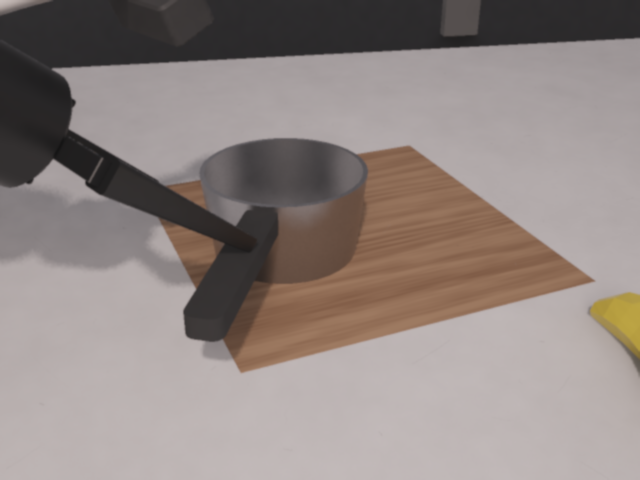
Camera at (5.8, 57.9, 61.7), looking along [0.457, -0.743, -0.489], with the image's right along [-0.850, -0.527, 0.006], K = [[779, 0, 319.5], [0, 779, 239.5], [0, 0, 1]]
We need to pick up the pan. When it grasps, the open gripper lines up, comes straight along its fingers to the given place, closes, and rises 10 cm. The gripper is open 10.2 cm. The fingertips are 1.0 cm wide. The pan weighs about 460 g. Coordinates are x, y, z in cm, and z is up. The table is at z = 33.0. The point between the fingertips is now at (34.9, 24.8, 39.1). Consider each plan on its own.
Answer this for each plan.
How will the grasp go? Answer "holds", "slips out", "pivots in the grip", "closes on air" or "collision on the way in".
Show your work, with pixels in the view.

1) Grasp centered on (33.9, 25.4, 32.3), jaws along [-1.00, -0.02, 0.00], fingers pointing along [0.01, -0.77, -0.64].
Open fingertips: (155, 290) and (279, 336)
Their height above the table: -0.7 cm
Way in: a finger hits the pan at (192, 317).
Answer: collision on the way in

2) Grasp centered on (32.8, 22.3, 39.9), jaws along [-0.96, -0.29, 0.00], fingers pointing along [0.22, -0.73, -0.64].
Open fingertips: (176, 186) and (329, 205)
Their height above the table: 6.9 cm
Way in: clear.
Between the pads: nothing. They close 0.5 cm short of it.
Answer: closes on air
